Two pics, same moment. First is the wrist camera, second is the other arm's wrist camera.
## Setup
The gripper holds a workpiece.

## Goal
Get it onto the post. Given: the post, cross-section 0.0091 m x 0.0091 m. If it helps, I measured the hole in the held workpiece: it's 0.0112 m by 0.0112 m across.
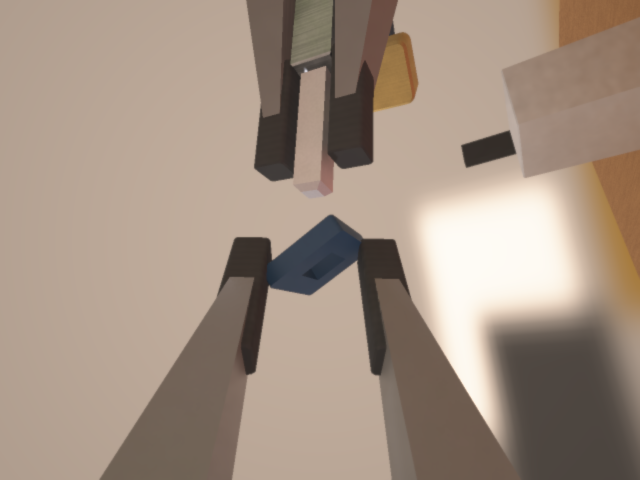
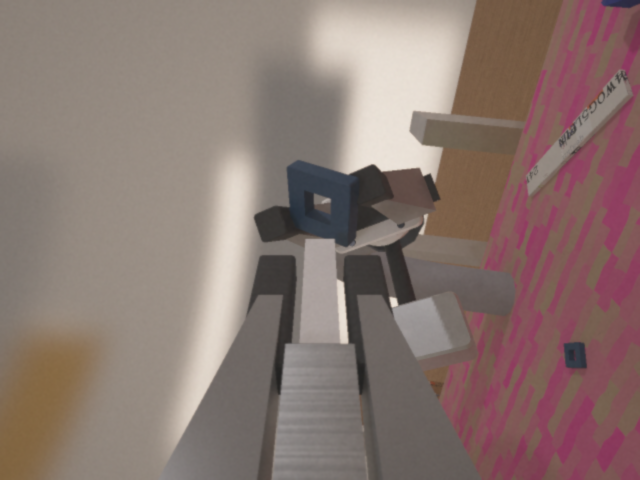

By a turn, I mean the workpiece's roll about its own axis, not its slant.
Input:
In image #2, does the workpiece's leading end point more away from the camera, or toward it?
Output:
Toward
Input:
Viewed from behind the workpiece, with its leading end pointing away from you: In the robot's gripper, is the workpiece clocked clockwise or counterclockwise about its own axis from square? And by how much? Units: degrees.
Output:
Counterclockwise, 30°
